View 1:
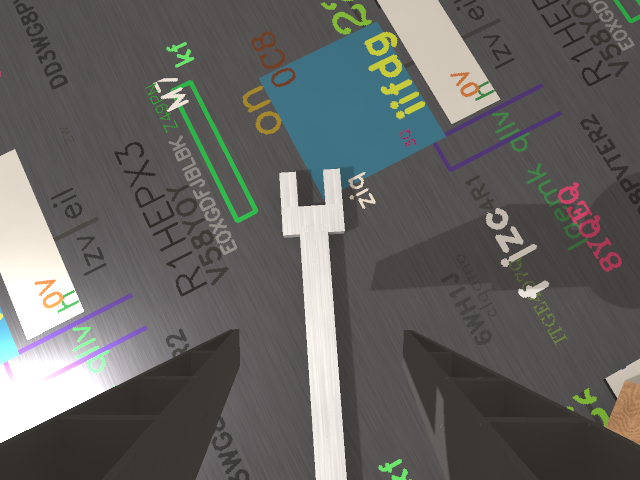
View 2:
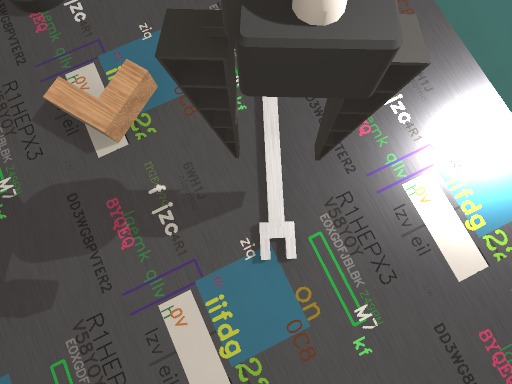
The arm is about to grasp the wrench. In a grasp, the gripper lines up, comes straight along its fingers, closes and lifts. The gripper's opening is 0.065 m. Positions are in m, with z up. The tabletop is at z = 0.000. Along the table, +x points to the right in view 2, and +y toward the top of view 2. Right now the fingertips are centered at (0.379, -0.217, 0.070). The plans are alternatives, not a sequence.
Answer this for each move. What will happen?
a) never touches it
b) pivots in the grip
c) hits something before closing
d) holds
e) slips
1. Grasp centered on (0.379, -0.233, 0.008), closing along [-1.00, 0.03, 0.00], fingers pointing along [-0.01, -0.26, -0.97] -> d
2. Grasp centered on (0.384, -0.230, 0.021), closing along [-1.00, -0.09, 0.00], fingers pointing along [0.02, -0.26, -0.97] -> a
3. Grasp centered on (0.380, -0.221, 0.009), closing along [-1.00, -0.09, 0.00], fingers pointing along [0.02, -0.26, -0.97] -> d
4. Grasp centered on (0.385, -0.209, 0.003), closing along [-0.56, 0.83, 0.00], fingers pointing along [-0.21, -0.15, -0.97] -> c
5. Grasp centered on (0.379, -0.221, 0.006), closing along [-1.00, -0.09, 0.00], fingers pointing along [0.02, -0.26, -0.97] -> d
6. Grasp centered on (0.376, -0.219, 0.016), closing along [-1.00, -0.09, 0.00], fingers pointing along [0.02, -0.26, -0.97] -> a
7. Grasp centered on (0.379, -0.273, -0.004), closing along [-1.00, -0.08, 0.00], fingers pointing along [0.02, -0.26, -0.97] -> c
